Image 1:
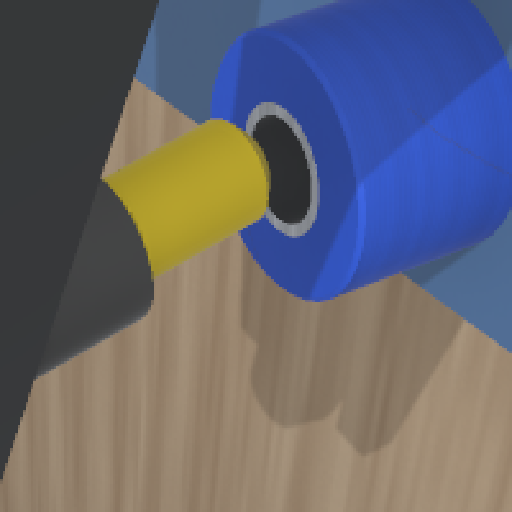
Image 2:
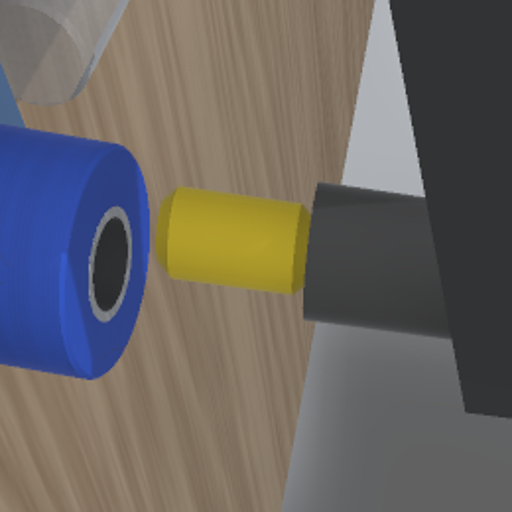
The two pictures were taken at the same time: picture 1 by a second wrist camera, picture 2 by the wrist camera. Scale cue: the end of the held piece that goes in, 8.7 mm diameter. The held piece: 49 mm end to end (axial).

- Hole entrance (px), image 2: [110, 264]
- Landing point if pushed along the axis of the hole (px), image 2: [110, 221]

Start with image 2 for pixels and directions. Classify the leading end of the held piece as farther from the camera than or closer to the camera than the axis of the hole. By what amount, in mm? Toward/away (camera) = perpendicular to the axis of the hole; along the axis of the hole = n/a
Closer, 1.3 mm
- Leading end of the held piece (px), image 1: [245, 163]
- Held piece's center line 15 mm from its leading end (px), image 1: [91, 249]
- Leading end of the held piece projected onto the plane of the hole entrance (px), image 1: [299, 144]
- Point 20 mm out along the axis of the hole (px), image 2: [315, 300]

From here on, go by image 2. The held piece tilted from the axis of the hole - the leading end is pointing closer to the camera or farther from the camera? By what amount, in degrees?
Closer, 9°

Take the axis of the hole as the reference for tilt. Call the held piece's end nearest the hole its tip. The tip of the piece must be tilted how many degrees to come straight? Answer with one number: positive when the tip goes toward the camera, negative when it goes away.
-9°
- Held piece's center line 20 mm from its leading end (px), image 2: [374, 260]
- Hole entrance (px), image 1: [280, 170]

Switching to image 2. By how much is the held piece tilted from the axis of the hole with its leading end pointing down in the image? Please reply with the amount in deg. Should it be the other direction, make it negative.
2

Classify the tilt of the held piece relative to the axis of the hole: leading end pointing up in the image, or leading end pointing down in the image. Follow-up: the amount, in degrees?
Down, 2°
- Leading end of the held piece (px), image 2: [162, 230]
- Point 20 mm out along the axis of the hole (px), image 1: [63, 247]

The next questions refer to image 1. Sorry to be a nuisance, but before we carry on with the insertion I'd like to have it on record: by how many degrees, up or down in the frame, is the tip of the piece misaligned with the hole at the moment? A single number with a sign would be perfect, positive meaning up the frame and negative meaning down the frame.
+8°

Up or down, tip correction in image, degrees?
Down 8°

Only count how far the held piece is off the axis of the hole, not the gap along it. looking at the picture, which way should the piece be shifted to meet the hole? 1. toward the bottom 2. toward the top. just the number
1

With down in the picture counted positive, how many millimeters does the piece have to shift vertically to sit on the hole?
1.4 mm
